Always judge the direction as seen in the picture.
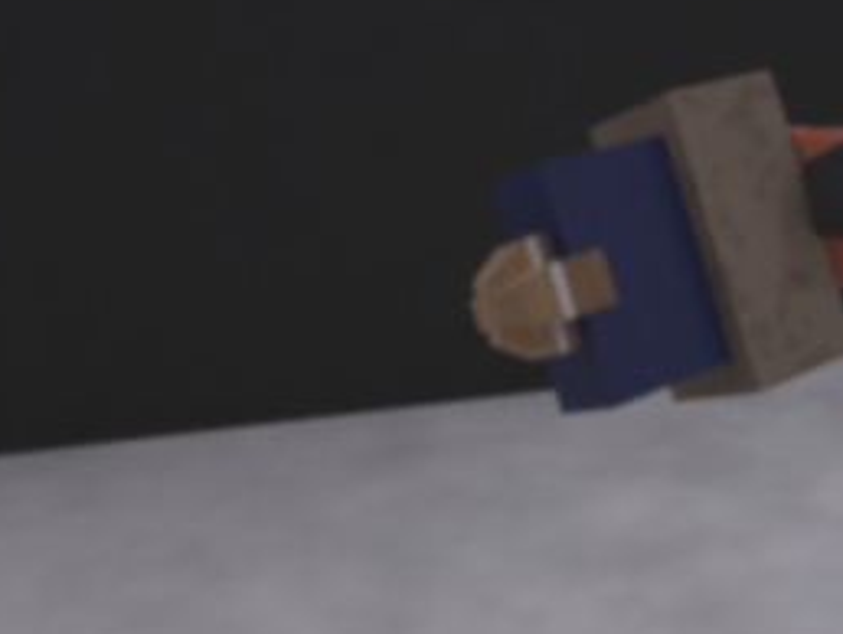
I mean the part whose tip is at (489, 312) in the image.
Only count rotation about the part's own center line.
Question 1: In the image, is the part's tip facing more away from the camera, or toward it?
toward
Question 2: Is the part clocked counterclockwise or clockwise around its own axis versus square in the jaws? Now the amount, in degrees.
clockwise, 8°
